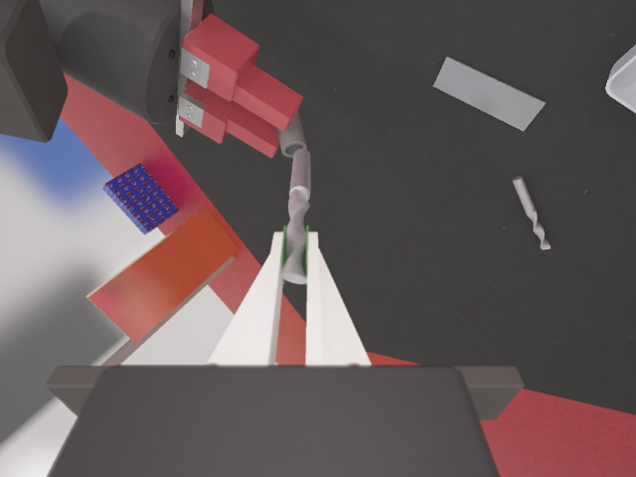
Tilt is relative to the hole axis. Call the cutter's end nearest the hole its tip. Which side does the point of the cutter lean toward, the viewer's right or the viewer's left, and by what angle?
The viewer's right, 7°

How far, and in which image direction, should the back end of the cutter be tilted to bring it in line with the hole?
7° to the right

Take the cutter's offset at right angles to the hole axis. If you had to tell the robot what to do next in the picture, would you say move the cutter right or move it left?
I'd say move it left.

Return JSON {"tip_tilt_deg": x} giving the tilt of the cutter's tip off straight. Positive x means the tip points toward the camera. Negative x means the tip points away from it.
{"tip_tilt_deg": -34}

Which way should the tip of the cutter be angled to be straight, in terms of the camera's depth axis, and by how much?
Toward the camera, 34°
